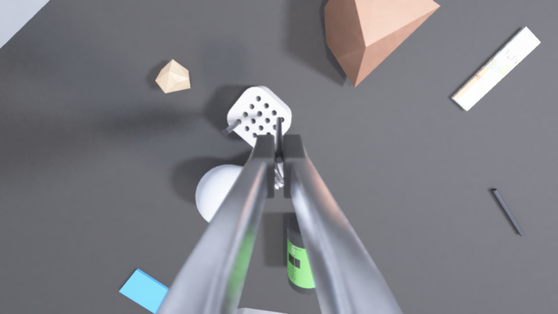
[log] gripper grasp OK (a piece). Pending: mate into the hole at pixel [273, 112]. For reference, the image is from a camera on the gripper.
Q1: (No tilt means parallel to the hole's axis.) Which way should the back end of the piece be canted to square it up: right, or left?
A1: It should be canted left.

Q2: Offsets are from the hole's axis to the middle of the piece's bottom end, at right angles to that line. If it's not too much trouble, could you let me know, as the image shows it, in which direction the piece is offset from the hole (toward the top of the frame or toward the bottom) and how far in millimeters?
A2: Toward the bottom of the frame, 2 mm

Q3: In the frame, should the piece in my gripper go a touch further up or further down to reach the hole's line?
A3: up

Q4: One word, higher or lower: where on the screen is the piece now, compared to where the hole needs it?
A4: lower

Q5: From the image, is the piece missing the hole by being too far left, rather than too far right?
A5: No

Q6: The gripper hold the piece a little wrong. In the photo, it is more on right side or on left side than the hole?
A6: Right side

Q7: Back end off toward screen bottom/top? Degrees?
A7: Toward screen bottom, 9°

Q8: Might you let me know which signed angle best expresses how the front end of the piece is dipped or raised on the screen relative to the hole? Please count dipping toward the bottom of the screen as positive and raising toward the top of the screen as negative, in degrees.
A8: -9°

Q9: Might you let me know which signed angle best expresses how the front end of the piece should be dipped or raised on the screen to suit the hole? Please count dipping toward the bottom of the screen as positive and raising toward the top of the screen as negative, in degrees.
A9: +9°
